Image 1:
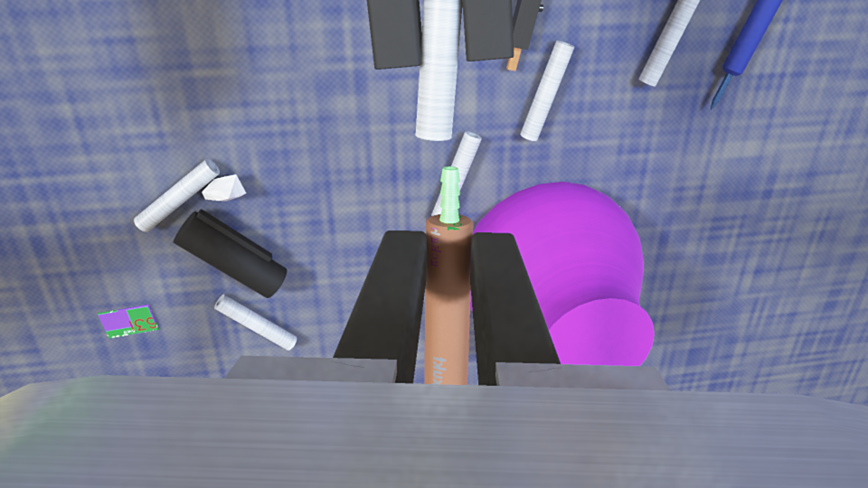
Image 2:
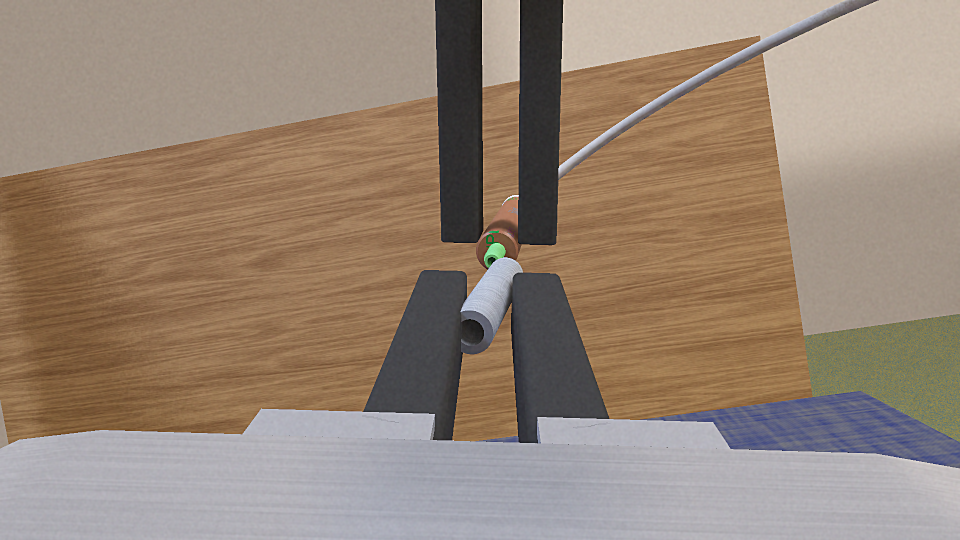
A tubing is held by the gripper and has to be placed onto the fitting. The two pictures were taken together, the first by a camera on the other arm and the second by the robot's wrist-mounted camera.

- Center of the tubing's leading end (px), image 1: (433, 137)
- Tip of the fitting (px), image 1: (450, 168)
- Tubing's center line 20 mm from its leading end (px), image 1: (439, 51)
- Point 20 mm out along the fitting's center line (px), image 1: (452, 84)
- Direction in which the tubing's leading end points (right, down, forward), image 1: [-0.07, 0.94, 0.35]
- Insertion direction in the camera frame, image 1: [-0.01, 0.93, 0.36]
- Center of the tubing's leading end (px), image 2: (506, 274)
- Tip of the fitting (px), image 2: (491, 261)
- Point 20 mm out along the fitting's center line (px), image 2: (482, 279)
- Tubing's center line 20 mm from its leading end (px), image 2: (493, 295)
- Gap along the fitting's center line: 7.2 mm
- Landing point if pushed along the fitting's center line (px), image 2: (508, 268)
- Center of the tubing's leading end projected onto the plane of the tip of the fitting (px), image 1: (433, 166)
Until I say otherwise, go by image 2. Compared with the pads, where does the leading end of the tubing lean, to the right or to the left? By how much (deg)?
9° right
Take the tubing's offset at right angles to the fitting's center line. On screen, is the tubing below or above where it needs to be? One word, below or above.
below
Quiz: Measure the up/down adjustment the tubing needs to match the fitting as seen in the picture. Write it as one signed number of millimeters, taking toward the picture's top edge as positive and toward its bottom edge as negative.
+1.6 mm
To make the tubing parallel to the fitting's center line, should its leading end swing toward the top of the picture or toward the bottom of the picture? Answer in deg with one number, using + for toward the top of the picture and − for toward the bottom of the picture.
-1
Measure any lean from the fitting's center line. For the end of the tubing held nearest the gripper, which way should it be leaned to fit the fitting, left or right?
right
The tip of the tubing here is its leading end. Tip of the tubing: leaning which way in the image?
Right
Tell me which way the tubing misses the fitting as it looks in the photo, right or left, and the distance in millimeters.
Right, 4.3 millimeters
